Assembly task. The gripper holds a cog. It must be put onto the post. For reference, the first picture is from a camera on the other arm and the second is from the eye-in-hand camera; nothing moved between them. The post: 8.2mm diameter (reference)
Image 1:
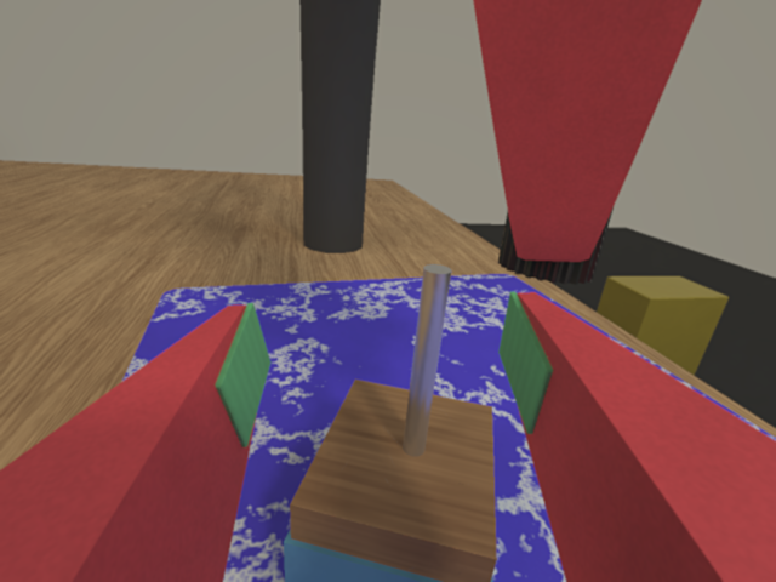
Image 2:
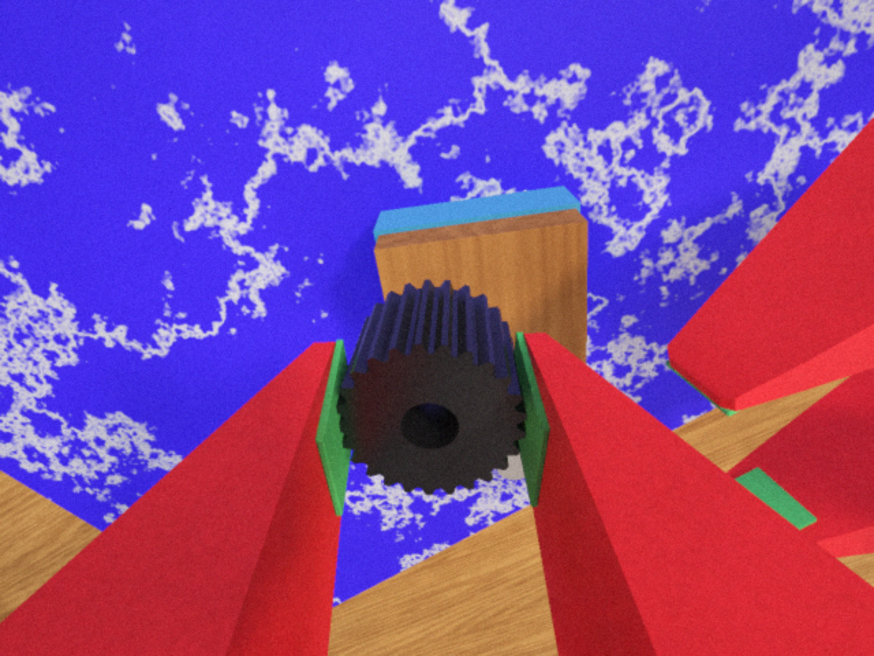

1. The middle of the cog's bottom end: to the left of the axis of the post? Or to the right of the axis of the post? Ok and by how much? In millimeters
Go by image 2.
12.9 mm left
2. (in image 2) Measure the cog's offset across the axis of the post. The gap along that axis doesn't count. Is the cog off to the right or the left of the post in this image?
The left
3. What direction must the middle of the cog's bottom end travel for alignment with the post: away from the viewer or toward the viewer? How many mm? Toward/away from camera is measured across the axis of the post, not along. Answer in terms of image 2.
31.4 mm away
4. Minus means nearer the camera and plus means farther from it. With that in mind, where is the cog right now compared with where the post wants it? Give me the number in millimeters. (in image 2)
-31.4 mm
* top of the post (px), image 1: (437, 269)
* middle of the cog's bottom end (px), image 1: (543, 268)
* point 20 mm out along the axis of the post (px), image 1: (446, 200)
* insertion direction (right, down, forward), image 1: [-0.08, 0.92, 0.39]
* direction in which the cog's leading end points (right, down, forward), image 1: [-0.09, 0.93, 0.35]
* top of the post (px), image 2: (515, 466)
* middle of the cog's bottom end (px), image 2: (436, 349)
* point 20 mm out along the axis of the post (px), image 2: (531, 549)
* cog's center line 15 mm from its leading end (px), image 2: (432, 399)
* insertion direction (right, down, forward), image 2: [0.00, -0.48, 0.88]
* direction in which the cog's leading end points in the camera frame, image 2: [0.04, -0.48, 0.88]
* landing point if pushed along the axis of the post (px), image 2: (436, 347)
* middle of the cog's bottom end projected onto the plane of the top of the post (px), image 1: (543, 270)
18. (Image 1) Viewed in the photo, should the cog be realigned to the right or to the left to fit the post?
Left
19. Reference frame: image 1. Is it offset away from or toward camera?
Away
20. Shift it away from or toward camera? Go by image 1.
Toward
